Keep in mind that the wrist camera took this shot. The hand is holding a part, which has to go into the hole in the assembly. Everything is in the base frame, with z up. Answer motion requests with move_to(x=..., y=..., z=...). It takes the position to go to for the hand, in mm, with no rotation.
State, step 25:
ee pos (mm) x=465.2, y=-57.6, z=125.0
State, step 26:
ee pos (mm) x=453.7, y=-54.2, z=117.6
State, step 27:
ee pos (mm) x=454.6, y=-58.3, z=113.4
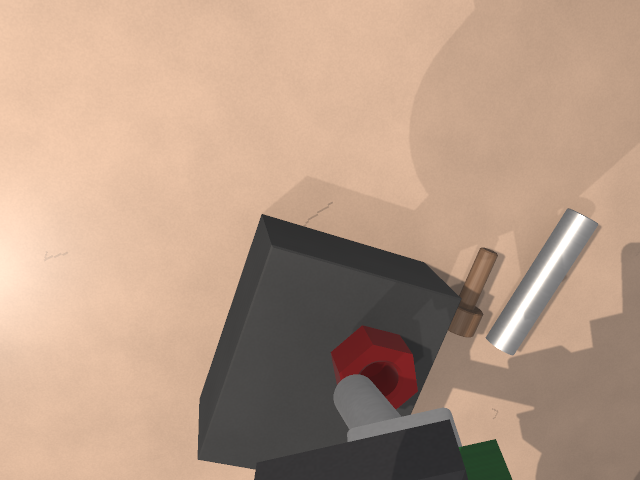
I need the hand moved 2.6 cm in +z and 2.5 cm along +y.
move_to(x=454.6, y=-33.3, z=139.4)
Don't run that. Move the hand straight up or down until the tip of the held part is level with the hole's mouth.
move_to(x=454.6, y=-58.3, z=104.5)
